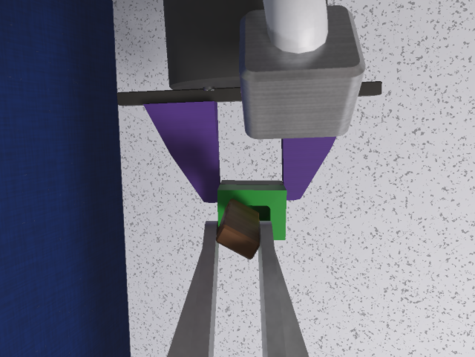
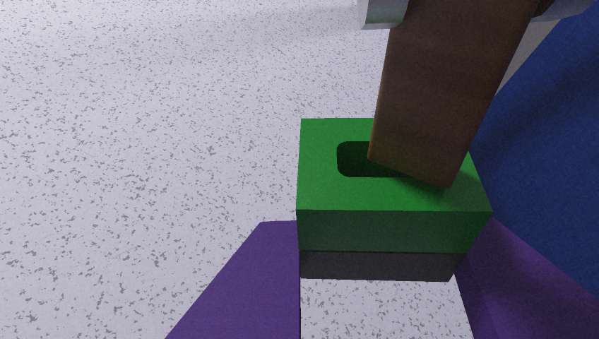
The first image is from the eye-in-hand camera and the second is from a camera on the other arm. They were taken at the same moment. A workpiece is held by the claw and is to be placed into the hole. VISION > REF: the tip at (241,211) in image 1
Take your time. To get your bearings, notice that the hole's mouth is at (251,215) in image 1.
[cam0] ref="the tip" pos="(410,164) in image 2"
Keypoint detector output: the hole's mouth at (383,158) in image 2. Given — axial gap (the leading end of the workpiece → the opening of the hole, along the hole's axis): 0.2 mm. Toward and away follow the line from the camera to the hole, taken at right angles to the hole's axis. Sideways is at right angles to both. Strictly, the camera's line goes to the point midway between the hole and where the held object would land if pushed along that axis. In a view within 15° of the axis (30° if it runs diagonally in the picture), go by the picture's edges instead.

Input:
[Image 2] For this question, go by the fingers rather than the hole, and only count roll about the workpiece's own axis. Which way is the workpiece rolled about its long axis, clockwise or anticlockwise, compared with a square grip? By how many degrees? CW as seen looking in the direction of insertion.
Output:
Clockwise, 28°
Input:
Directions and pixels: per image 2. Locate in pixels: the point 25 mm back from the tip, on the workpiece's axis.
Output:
(457,19)
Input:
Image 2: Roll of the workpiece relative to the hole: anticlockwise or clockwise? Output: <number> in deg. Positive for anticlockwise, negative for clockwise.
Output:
-28
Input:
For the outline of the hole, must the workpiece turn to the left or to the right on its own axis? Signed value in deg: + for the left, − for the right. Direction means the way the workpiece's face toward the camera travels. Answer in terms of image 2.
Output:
-28
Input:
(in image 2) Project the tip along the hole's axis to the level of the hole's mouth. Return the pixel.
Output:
(410,165)
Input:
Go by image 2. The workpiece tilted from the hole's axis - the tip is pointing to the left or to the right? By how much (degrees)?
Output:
Left, 1°
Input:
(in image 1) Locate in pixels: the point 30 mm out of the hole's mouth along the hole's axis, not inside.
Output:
(252,238)
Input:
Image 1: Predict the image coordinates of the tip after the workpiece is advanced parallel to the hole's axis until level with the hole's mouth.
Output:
(242,211)
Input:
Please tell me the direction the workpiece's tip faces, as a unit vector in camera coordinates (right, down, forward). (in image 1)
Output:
[0.04, -0.17, 0.98]
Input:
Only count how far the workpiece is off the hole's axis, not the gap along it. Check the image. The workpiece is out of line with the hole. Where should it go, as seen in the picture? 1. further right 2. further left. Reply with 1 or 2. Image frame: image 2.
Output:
2
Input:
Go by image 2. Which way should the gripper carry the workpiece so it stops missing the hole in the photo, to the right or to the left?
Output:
It should carry it to the left.
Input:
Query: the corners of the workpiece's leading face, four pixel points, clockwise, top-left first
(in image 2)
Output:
(381,144), (451,168), (443,188), (371,160)
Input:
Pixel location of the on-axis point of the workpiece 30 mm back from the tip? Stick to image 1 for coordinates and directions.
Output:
(238,233)
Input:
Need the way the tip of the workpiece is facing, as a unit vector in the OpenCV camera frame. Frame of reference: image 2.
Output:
[0.02, 0.67, 0.74]
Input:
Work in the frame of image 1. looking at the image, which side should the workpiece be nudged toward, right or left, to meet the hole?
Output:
right
